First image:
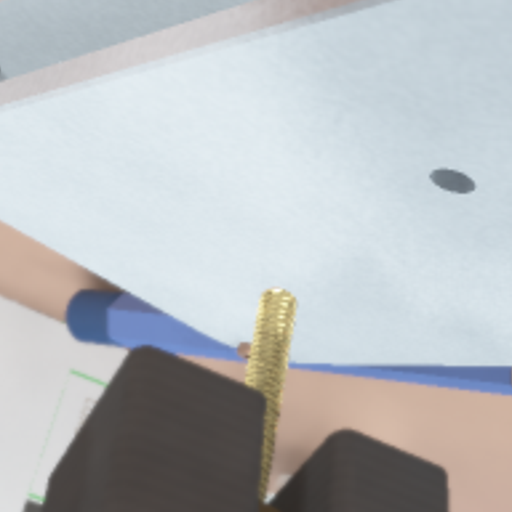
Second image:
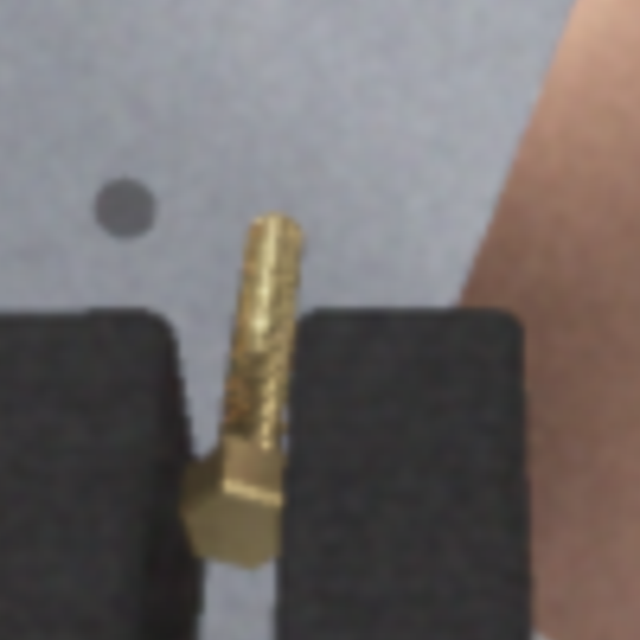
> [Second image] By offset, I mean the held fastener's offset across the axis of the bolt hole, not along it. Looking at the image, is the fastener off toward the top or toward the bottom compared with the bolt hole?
It's off toward the top of the image.
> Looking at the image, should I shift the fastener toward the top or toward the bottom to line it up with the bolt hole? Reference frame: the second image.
Shift it toward the bottom of the image.
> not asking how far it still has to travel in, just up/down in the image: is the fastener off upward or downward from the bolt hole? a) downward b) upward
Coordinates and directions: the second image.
b
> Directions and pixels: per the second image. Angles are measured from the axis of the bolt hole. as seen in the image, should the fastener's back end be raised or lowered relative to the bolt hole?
it should be raised.
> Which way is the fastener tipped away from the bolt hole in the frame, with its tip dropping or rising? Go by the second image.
rising
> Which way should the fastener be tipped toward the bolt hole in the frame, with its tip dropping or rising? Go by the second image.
dropping
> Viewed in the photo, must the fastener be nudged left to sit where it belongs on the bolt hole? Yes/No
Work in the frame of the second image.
Yes
